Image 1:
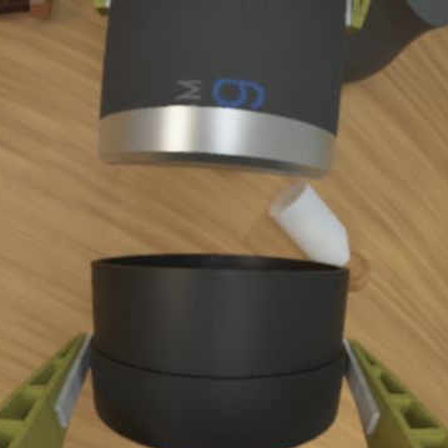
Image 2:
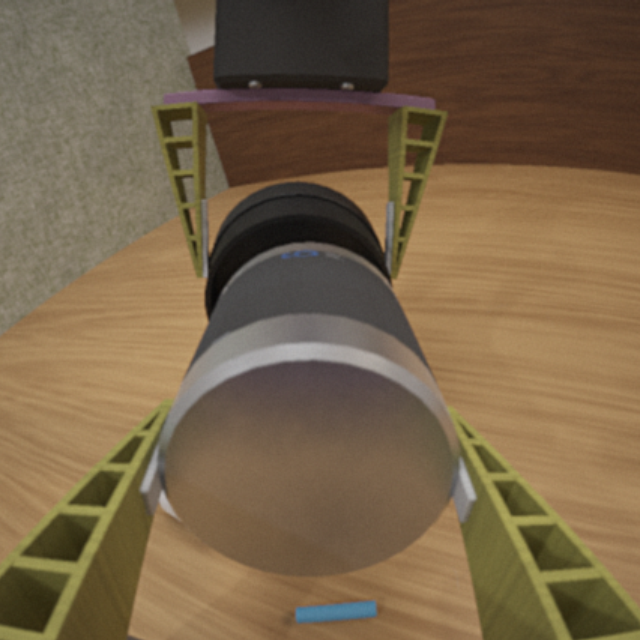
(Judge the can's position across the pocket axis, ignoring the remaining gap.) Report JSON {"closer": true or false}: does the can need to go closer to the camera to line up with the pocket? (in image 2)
{"closer": false}

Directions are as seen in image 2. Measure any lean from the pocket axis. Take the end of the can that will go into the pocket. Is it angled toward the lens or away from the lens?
Away from the lens

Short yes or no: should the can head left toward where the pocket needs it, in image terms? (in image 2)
Yes

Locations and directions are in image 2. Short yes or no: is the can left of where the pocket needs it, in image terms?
No

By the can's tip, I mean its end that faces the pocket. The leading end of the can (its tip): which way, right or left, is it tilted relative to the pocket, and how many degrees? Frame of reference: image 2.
Right, 2°

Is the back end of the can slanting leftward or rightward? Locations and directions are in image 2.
It slants leftward.

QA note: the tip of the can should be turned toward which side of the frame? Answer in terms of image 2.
Left
